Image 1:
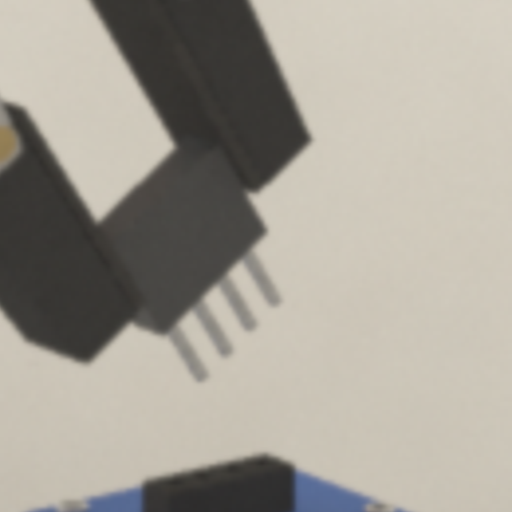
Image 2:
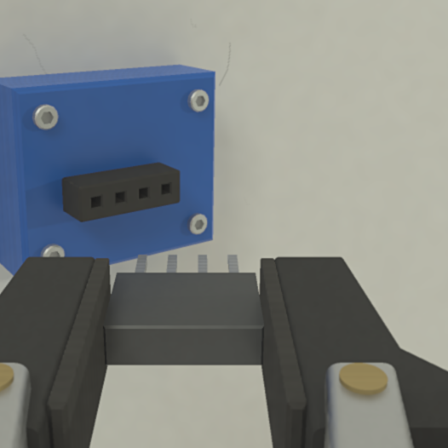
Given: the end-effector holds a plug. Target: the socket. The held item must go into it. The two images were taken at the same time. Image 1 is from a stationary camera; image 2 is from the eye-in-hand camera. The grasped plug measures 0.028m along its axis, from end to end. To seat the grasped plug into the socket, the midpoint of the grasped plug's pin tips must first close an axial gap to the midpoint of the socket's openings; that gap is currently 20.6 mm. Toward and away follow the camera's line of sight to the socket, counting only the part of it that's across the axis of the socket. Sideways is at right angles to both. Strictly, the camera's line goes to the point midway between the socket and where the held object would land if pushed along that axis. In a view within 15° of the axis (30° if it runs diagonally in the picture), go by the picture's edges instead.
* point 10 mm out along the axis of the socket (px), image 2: [159, 209]
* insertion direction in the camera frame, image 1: [-0.05, 0.96, 0.29]
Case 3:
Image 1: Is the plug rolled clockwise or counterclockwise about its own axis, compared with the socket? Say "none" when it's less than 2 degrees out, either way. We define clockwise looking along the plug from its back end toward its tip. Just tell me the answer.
none
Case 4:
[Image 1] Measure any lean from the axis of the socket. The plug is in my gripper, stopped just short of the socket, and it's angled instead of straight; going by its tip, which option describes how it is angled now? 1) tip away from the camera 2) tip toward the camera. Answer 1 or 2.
1
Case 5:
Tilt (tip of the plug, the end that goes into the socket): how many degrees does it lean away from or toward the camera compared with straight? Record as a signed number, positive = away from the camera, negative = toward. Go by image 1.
24.6°
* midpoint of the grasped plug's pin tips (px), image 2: [187, 258]
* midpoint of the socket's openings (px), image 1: [219, 471]
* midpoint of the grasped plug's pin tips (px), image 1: [239, 340]
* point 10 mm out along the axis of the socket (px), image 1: [219, 403]
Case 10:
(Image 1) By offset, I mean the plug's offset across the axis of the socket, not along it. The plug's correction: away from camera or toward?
Away from the camera.
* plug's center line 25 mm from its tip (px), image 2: [184, 334]
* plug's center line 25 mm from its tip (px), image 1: [158, 206]
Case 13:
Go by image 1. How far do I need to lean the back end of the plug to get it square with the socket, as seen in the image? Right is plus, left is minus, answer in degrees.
25.2°
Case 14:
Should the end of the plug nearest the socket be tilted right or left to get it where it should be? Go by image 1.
left
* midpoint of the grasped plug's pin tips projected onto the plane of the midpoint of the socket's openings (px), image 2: [128, 224]
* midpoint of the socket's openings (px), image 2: [132, 195]
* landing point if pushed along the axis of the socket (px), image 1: [238, 482]
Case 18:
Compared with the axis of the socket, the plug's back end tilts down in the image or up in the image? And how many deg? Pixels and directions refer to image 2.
down, 20.8 degrees
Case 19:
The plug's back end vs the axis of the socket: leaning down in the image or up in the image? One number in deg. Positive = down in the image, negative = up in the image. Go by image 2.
+20.8
